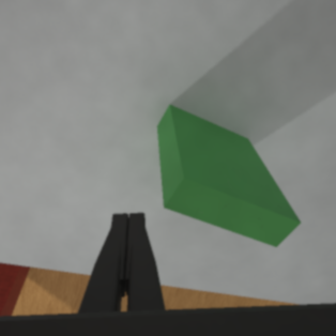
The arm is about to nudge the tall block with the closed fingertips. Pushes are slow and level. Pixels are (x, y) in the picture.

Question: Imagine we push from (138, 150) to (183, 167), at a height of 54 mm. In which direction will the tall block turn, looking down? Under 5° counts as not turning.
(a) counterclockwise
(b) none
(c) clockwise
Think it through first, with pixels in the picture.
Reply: In the picture, it goes mostly right.
The center of mass is at (215, 165). Projected to the push's height, it's at (221, 182).
The push's line passes through the center of mass.
Pushing right, through the center of mass, slides it with almost no turn.
Answer: b
